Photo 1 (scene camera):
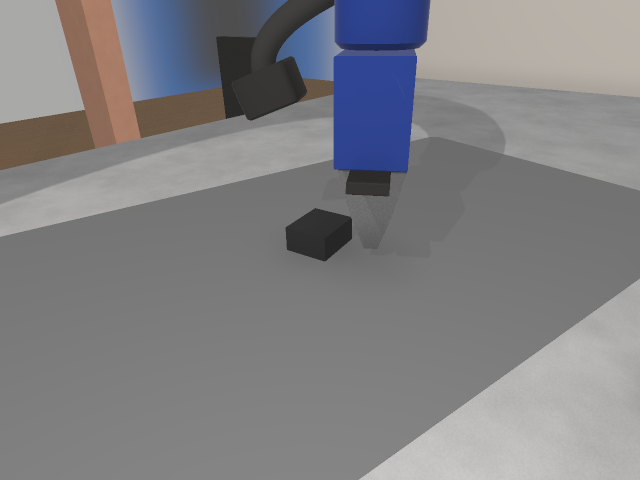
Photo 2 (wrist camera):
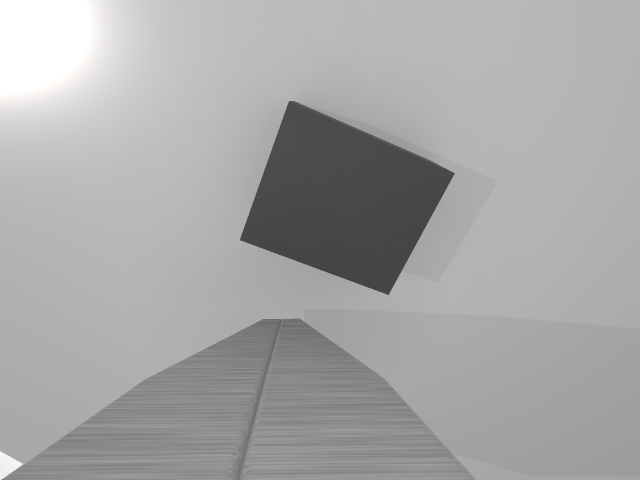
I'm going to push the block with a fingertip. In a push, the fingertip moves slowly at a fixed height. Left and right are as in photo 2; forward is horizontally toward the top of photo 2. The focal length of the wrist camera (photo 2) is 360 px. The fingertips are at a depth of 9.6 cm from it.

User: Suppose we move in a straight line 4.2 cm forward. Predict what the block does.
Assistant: It slides, and turns clockwise by about 40° (seen from above).
